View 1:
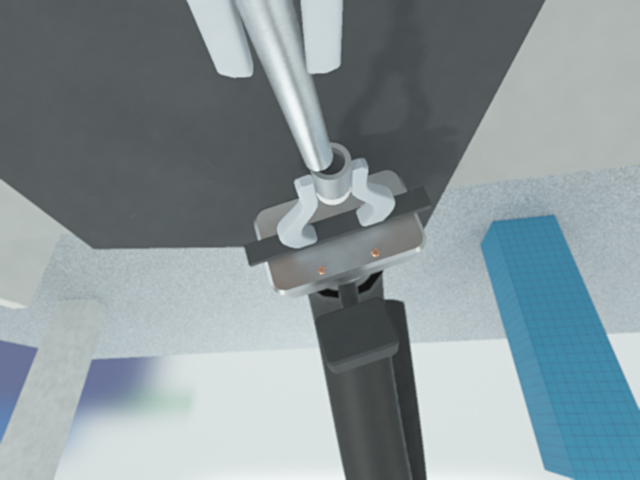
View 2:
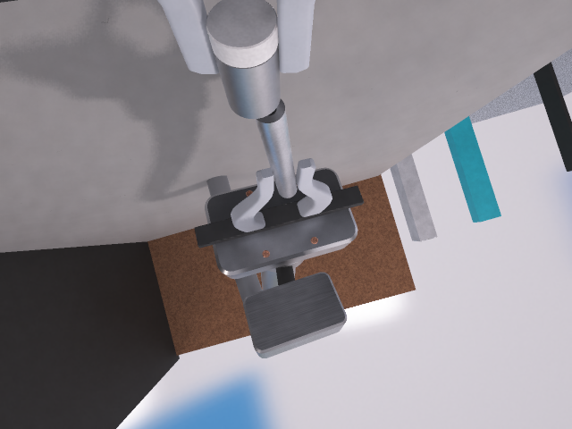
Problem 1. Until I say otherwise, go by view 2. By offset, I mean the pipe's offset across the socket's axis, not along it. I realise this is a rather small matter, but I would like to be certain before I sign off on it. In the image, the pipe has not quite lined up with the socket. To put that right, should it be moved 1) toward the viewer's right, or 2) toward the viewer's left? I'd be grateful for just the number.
2

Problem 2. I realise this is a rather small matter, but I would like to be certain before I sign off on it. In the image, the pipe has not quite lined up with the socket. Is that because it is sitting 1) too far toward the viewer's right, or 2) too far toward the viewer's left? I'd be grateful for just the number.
1

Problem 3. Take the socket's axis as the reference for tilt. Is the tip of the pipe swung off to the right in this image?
No.

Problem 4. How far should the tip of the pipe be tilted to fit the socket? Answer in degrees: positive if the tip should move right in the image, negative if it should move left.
+4.8°

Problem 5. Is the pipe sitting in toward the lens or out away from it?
in
